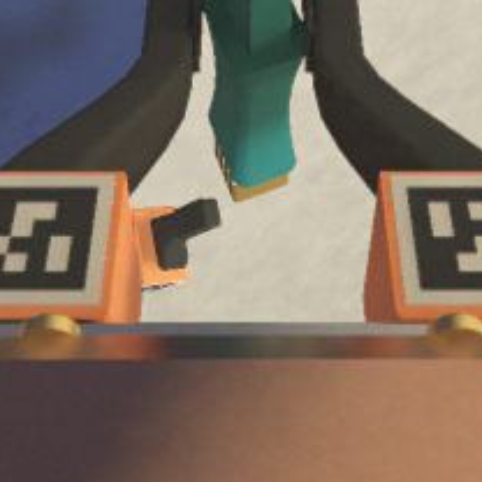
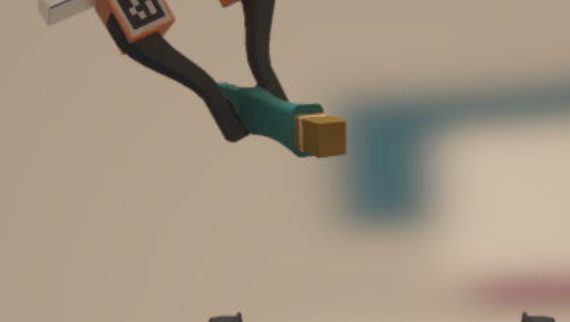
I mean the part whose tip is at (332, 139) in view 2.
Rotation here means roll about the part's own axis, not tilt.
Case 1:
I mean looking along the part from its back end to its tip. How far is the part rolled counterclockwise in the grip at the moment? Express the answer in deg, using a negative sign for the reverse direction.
+21

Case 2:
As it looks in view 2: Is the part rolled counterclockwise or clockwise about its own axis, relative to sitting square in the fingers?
clockwise

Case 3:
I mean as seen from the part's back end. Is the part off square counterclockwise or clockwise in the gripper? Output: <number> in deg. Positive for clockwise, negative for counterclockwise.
-21

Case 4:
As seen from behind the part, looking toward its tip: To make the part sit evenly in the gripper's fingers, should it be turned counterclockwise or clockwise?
clockwise
